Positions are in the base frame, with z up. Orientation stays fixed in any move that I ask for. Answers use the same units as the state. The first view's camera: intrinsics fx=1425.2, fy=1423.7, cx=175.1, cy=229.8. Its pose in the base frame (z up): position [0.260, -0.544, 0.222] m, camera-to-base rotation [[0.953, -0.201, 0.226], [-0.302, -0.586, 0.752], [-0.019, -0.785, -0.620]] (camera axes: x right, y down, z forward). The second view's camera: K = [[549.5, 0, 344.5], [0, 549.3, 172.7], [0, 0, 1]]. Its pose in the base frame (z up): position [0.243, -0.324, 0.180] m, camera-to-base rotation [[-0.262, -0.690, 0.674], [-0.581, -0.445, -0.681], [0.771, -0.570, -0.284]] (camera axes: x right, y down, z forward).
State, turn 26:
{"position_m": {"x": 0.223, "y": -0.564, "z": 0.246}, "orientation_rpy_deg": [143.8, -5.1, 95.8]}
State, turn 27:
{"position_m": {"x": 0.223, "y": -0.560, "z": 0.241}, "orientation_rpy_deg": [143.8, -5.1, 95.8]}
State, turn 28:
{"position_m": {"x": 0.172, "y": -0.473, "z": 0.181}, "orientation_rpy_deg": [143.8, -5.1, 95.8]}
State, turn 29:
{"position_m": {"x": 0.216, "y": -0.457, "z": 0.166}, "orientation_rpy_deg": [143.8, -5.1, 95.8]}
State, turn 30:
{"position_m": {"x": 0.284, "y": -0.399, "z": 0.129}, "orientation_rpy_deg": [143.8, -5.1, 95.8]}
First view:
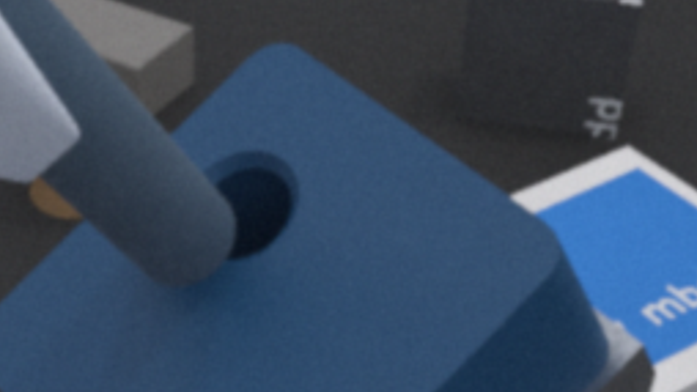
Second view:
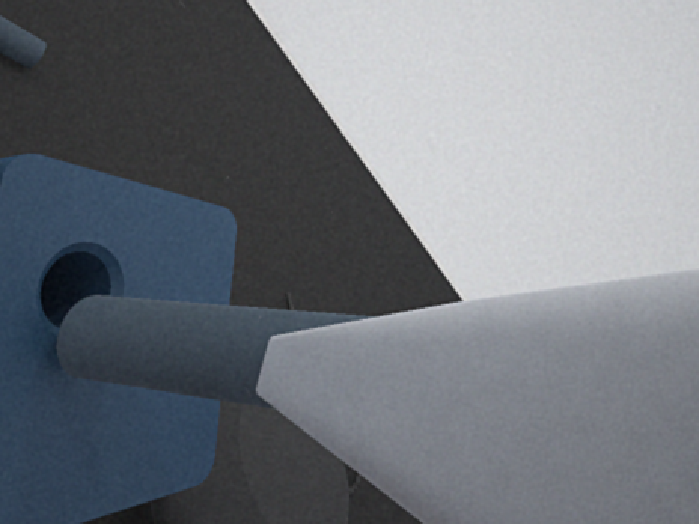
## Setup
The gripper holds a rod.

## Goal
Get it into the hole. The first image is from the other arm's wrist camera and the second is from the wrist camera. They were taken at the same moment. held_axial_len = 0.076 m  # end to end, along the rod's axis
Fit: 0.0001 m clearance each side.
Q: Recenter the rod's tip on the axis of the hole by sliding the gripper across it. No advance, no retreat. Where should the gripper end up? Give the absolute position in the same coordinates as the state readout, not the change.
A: {"x": 0.291, "y": -0.397, "z": 0.134}
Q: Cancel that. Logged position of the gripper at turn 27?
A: {"x": 0.223, "y": -0.560, "z": 0.241}
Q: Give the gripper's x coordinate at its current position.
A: 0.284 m
